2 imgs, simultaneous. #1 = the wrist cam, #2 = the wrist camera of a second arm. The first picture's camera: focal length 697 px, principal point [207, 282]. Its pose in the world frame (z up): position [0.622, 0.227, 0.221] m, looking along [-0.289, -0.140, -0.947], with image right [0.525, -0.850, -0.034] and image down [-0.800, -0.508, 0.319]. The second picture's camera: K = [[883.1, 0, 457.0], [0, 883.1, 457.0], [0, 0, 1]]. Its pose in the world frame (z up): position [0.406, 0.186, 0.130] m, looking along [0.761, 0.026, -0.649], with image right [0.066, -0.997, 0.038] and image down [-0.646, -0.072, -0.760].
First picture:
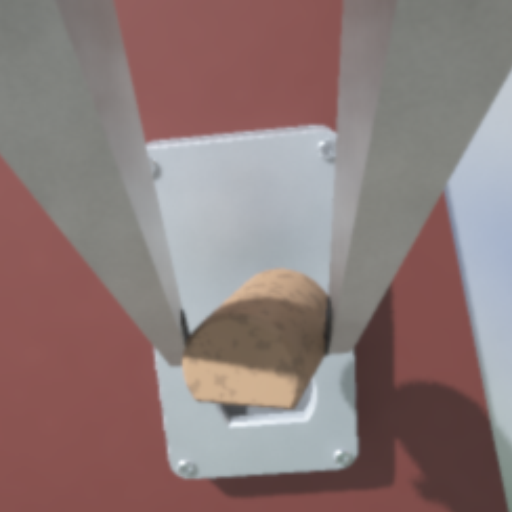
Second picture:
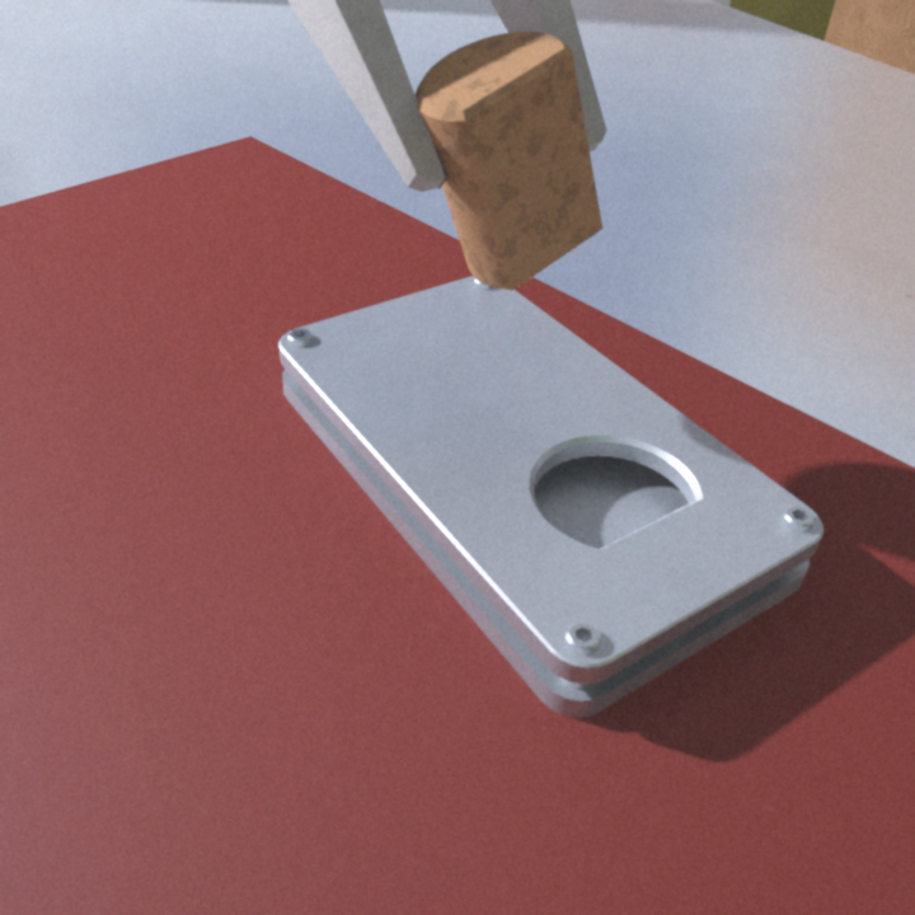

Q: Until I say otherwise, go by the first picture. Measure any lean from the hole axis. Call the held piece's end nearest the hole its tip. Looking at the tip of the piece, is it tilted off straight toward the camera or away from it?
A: Away
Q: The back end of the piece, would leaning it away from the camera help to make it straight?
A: Yes
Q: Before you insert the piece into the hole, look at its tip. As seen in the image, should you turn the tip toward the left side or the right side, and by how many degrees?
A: The left side, 19 degrees
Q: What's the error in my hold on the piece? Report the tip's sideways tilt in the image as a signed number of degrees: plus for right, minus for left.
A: 19°
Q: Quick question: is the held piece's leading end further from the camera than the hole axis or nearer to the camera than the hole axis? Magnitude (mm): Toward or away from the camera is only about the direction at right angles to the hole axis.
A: 39 mm nearer
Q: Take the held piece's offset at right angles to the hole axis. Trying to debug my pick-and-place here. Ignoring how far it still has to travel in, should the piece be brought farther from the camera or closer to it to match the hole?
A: Farther
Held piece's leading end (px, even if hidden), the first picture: [285, 318]
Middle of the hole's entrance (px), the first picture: [265, 395]
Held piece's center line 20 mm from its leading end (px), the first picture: [263, 344]
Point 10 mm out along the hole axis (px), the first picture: [267, 410]
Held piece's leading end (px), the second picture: [535, 248]
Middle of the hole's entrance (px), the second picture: [615, 489]
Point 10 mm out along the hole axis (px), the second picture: [623, 450]
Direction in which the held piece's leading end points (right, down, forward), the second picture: [0.26, 0.64, 0.72]
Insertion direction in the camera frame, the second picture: [-0.04, 0.76, 0.65]
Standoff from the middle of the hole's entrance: 32 mm
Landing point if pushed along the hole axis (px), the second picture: [521, 377]
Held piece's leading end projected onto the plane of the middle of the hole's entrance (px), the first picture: [277, 280]
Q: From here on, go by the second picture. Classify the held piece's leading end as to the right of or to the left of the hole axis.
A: Left
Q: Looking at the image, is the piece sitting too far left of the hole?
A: Yes
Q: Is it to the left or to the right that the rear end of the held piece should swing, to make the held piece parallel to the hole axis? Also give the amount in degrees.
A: 16° right
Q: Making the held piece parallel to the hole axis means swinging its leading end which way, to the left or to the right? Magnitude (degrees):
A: 16° left
